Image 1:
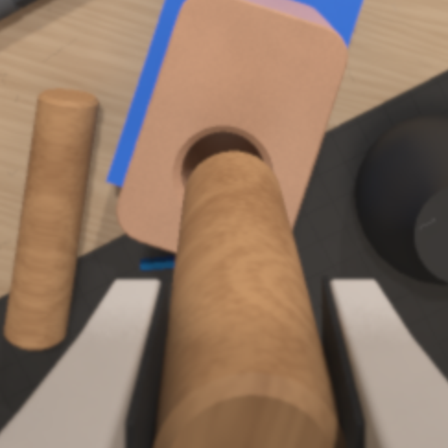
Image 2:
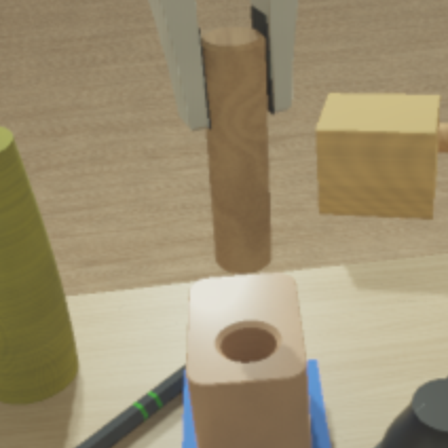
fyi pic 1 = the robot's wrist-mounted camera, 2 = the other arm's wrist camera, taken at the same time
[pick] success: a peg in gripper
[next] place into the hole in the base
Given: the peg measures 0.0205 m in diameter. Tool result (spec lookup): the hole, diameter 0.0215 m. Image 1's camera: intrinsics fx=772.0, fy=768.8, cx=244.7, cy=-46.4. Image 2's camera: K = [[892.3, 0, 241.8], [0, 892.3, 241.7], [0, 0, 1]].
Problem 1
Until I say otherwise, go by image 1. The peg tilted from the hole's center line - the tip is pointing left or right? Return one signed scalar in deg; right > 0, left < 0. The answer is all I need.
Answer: -2

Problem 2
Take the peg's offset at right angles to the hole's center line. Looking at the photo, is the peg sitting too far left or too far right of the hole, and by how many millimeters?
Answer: Too far right, 2.6 mm

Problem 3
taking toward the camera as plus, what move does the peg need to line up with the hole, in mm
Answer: -5.7 mm

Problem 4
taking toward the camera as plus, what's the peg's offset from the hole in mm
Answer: +5.7 mm
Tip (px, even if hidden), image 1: (232, 198)
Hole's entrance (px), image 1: (223, 175)
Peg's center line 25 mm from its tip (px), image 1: (235, 246)
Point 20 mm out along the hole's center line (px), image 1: (220, 203)
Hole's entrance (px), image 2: (248, 340)
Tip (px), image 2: (243, 260)
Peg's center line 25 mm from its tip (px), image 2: (240, 200)
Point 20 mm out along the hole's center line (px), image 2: (243, 297)
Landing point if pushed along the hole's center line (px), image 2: (250, 330)
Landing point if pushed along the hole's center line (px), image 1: (234, 154)

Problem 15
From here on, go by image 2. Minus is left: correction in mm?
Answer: -1.3 mm

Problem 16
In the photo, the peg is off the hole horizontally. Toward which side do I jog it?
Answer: The left side
